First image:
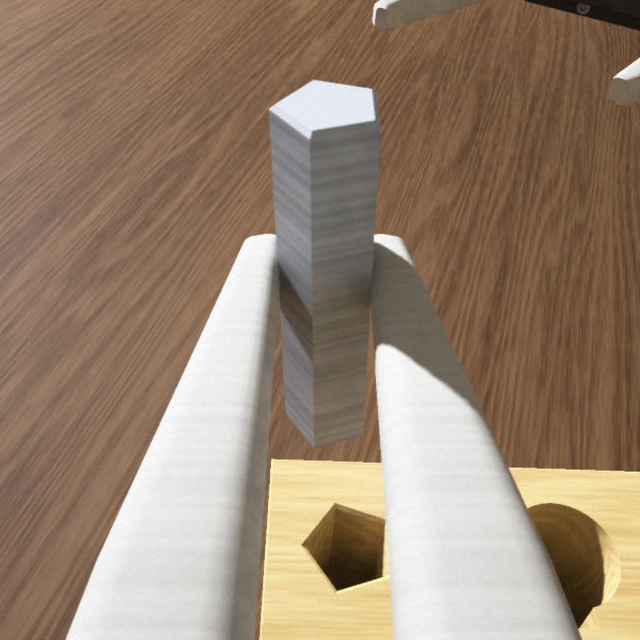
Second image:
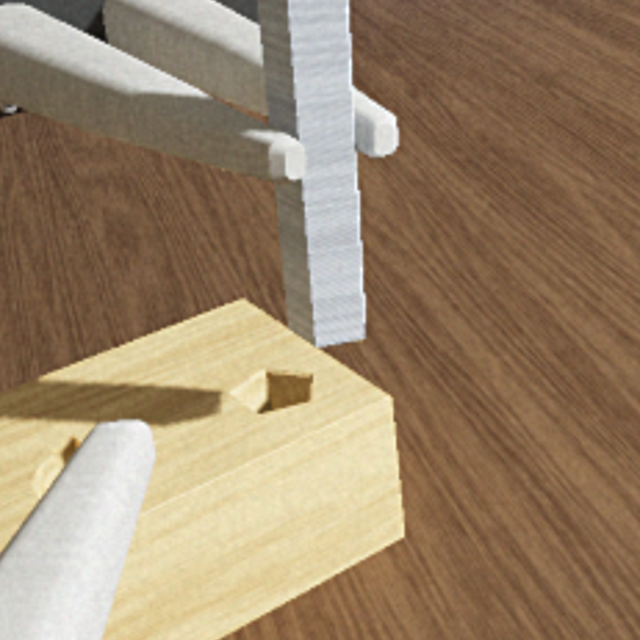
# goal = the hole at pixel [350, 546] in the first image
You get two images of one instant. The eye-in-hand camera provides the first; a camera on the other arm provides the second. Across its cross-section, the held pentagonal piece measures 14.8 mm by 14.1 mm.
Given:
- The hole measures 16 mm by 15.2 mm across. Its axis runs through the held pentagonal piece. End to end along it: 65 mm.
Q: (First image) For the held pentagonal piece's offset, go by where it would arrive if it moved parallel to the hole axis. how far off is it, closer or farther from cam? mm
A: farther, 14.9 mm
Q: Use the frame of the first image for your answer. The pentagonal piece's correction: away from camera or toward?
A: Toward the camera.
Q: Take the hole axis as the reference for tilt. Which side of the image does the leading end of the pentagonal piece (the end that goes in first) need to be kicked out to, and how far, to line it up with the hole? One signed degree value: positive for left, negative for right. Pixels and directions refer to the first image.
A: 3°
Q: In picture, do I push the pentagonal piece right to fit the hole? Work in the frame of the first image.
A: Yes
